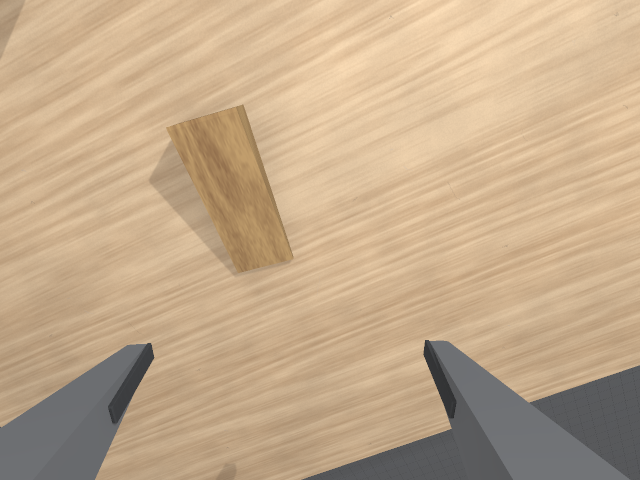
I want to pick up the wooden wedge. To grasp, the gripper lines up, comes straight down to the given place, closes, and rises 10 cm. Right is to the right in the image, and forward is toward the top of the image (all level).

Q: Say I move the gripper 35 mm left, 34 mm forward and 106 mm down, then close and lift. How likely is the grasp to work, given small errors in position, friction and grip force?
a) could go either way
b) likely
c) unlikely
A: b

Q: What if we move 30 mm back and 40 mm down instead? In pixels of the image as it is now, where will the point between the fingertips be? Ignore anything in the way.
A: (295, 344)

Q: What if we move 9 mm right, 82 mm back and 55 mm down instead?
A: (314, 403)

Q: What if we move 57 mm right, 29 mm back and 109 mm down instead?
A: (389, 273)

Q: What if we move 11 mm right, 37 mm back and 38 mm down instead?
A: (320, 359)
